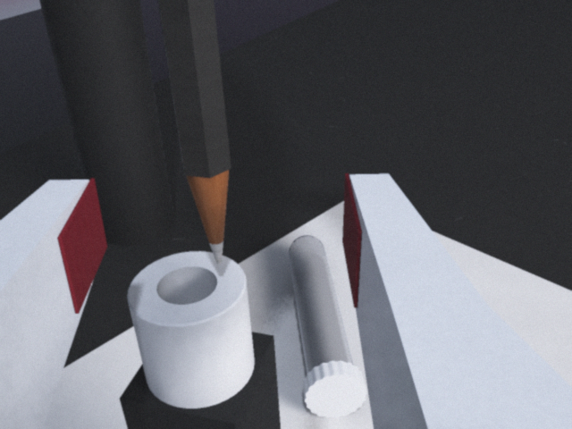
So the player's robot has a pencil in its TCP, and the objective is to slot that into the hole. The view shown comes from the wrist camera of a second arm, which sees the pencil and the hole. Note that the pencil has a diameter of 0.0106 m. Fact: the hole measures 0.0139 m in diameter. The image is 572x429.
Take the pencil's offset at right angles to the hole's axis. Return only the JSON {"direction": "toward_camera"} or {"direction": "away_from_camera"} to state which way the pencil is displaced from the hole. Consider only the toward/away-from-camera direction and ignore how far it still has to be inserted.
{"direction": "toward_camera"}
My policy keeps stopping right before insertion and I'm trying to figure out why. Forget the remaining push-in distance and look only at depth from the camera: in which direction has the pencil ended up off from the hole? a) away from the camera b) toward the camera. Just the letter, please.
b
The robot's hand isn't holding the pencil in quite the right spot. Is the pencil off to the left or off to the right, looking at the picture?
It's off to the right.
